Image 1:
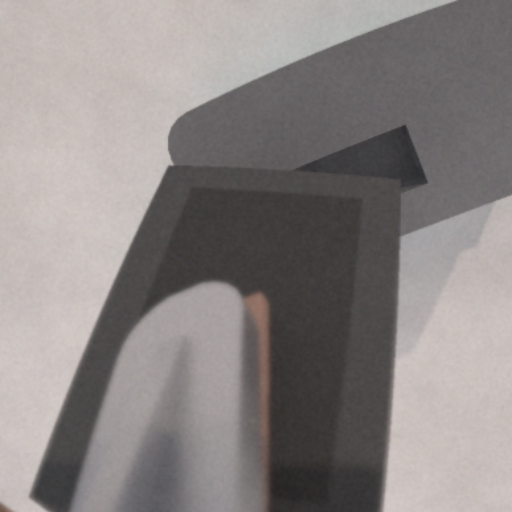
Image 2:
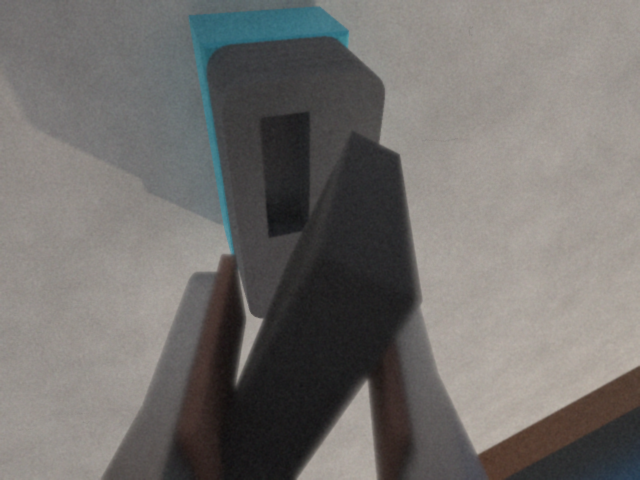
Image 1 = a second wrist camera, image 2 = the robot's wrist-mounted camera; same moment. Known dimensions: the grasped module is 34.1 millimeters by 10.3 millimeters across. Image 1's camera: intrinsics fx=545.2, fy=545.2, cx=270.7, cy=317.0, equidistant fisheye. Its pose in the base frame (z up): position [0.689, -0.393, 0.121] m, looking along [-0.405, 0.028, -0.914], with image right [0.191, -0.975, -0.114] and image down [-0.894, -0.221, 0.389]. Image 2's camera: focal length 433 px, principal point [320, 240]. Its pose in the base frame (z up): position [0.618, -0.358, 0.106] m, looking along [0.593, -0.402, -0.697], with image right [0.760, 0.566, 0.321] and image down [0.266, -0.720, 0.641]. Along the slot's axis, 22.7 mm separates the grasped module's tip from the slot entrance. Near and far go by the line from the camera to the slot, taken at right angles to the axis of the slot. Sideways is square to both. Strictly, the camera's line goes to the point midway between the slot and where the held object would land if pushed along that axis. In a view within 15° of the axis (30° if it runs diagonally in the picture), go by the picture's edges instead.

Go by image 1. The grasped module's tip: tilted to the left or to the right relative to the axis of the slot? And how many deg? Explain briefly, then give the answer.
Tip at [282, 196]
10 mm back along its center line: [271, 244]
If it were straight, that would be at [275, 210]
The difference has a component of 5.7 px to the left
At about 7.4 px/mm, that's 5.7 / 7.4 = 0.8 mm
Its rear end leans asin(0.8 / 10) = 5° that way, so its tip points to the right
Answer: 5° right
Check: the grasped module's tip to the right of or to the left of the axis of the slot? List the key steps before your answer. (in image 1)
Tip at [282, 196], slot at [329, 188]
Gap along the axis ≈ 22.7 mm
Pushed straight in, it lands at [294, 175]
Its miss has a component of 35.8 px to the left
Scale that way ≈ 5.28 px/mm
Offset = 35.8 / 5.28 = 6.8 mm
Answer: left
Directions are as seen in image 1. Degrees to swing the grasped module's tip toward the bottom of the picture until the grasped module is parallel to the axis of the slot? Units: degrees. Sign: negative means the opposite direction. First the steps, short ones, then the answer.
Tip at [282, 196]
10 mm back along its center line: [271, 244]
If it were straight, that would be at [275, 210]
The difference has a component of 36.5 px toward the bottom of the picture
At about 7.21 px/mm, that's 36.5 / 7.21 = 5.1 mm
Its rear end leans asin(5.1 / 10) = 31° that way, so its tip points toward the top of the picture
Answer: +31
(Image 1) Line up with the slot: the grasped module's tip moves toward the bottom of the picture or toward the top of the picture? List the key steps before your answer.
Tip at [282, 196], slot at [329, 188]
Gap along the axis ≈ 22.7 mm
Pushed straight in, it lands at [294, 175]
Its miss has a component of 11.7 px toward the top of the picture
Scale that way ≈ 5.17 px/mm
Offset = 11.7 / 5.17 = 2.3 mm
Answer: down
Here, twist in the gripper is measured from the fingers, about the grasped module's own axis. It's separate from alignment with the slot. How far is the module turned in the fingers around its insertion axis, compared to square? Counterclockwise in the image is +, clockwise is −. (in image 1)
-25°
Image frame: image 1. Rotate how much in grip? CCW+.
+25°
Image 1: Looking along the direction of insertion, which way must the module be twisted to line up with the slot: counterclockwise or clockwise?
counterclockwise
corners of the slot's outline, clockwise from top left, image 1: [232, 195], [405, 124], [428, 183], [257, 250]
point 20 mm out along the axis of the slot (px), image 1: [328, 209]
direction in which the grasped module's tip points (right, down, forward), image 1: [0.17, -0.80, 0.58]
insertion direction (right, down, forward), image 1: [0.11, -0.39, 0.91]
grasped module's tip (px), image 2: [337, 215]
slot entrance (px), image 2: [287, 180]
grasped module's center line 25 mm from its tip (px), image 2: [323, 274]
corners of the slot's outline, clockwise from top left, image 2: [258, 118], [310, 111], [309, 229], [268, 238]
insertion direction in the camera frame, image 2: [-0.32, -0.64, 0.70]
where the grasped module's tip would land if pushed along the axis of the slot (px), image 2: [305, 159]
